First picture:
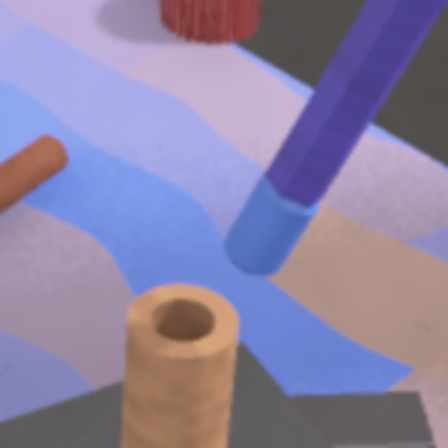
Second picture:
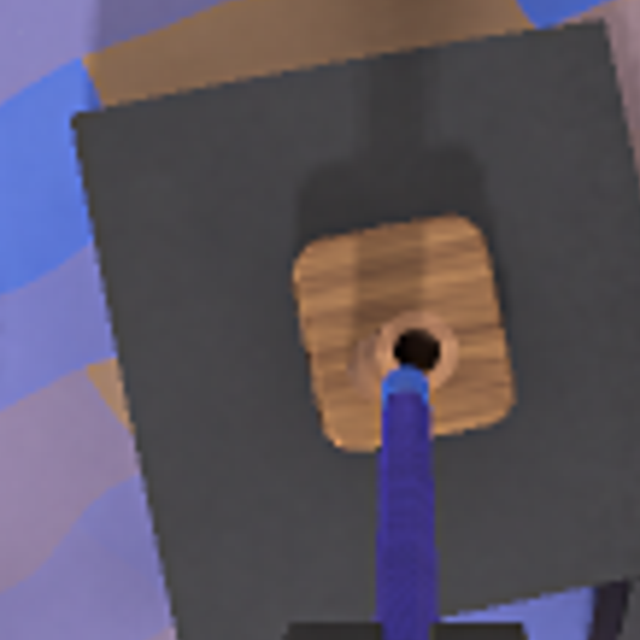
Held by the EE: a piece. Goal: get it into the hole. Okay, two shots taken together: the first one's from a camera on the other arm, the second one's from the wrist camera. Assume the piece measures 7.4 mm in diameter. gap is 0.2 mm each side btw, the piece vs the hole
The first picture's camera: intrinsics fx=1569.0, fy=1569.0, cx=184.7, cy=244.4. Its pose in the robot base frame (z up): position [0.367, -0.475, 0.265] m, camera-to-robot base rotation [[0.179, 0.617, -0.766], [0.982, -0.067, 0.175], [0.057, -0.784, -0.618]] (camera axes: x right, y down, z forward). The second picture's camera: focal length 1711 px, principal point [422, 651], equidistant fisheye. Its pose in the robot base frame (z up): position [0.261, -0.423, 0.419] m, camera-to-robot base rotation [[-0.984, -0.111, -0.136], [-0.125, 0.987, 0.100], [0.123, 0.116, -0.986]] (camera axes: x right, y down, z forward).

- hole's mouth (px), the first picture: [183, 320]
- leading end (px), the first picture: [248, 259]
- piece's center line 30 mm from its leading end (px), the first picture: [375, 53]
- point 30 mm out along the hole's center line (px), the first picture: [198, 108]
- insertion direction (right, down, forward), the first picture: [-0.06, 0.78, 0.62]
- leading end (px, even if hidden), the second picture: [405, 387]
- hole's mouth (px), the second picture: [417, 351]
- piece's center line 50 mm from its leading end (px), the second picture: [405, 507]
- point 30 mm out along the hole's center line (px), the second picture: [442, 339]
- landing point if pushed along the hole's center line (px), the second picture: [398, 389]
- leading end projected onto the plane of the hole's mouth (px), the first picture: [241, 328]
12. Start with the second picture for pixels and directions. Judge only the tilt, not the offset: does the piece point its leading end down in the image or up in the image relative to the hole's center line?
up
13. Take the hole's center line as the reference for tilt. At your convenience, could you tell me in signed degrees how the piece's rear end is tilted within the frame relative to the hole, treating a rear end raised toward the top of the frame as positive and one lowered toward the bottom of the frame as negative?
-20°
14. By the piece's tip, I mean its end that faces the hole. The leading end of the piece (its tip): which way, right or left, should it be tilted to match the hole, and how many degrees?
Left, 6°
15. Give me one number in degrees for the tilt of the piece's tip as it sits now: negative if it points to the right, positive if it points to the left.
-6°
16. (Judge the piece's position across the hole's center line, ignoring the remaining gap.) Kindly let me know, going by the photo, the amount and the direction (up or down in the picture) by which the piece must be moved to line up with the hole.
Up, 6.3 mm
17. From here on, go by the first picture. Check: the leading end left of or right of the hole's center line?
right
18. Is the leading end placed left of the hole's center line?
no
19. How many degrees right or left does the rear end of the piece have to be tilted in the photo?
21° left.
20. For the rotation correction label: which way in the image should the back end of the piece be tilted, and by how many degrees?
Left, 21°
